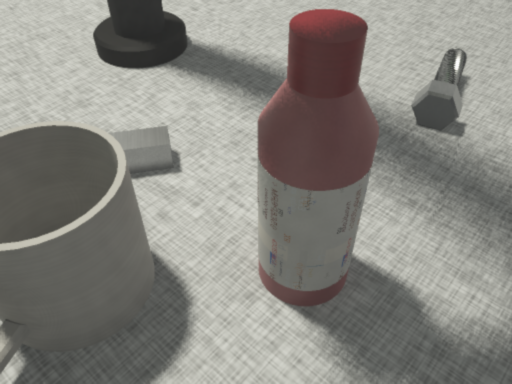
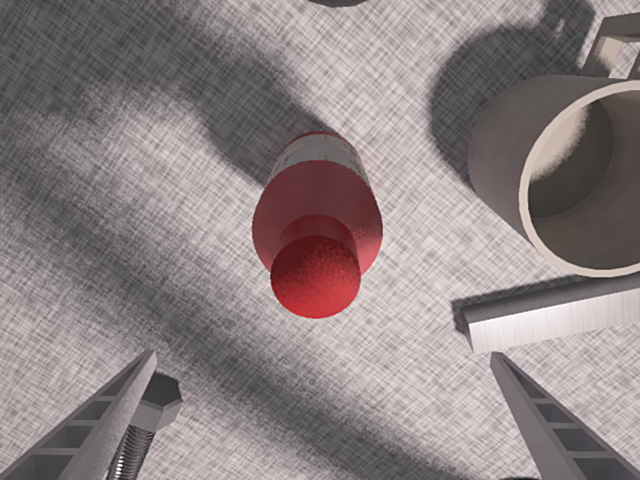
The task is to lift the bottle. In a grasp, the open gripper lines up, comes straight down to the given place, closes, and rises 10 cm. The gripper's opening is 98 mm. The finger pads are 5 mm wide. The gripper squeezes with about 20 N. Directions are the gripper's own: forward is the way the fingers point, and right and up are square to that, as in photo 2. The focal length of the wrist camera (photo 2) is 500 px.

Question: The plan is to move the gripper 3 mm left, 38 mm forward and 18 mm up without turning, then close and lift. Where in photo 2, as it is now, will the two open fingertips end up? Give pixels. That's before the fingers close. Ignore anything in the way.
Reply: [175, 251] and [452, 252]

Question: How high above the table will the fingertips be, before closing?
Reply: 121 mm

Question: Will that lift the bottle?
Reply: Yes
